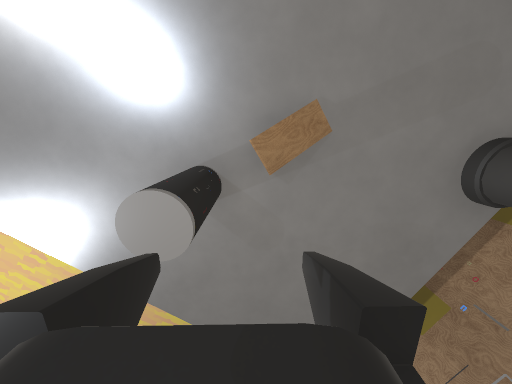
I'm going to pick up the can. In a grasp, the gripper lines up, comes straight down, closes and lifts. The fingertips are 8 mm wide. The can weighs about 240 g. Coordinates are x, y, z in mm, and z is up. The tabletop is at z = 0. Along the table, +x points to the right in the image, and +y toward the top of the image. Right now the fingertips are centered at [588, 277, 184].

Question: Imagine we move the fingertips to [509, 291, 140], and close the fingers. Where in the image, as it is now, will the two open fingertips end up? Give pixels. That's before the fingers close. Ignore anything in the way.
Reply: [62, 202] and [163, 201]

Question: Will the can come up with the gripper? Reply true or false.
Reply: false

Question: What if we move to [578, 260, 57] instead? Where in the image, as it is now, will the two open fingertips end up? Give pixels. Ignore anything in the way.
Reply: [206, 206] and [264, 205]

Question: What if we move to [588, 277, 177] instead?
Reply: [166, 253] and [299, 252]

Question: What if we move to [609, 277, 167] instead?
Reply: [216, 242] and [335, 241]

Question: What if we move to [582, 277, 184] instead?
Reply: [147, 262] and [290, 260]

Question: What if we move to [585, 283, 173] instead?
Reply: [162, 237] and [292, 235]

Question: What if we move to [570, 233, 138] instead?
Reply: [171, 279] and [259, 278]

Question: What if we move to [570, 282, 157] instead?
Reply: [148, 226] and [260, 224]

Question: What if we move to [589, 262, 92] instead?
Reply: [208, 216] and [278, 216]
